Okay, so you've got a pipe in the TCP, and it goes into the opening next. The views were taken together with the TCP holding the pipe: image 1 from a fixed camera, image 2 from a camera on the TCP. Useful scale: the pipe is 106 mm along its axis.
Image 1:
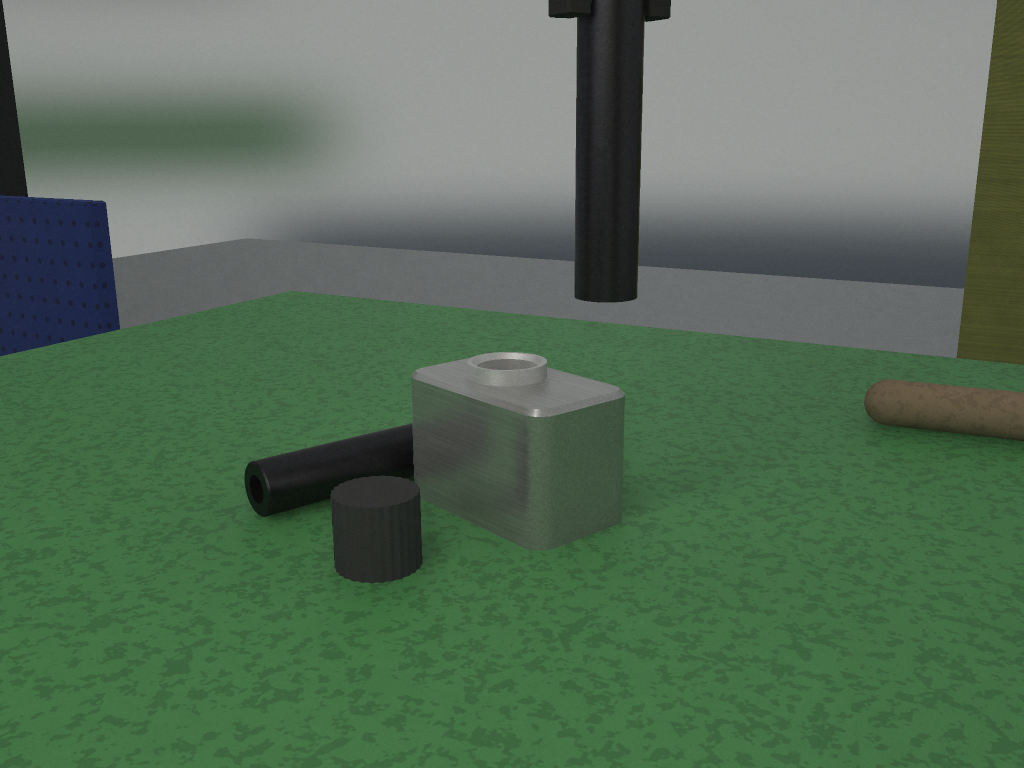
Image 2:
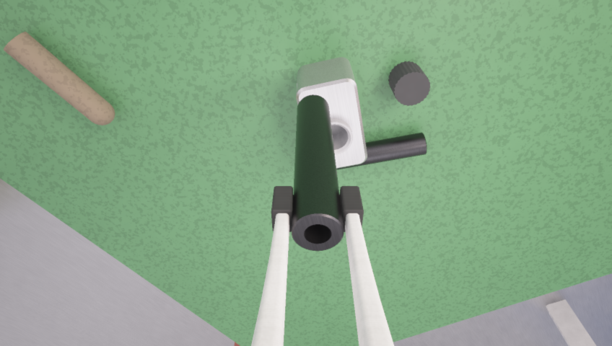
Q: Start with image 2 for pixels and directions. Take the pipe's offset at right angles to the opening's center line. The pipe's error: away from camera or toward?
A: Toward the camera.
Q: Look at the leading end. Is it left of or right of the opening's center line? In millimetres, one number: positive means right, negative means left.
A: -12.2
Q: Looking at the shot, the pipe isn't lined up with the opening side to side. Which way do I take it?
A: Right
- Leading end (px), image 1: (605, 296)
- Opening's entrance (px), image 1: (507, 361)
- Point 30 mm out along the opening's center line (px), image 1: (506, 275)
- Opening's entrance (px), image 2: (334, 139)
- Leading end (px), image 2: (313, 109)
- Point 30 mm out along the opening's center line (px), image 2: (336, 161)
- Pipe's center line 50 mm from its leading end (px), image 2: (314, 153)
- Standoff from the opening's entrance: 26.9 mm
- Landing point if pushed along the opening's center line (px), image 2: (312, 92)
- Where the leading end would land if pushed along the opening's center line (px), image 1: (604, 379)
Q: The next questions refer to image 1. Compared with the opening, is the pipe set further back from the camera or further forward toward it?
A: Further forward
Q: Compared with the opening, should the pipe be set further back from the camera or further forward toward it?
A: Further back
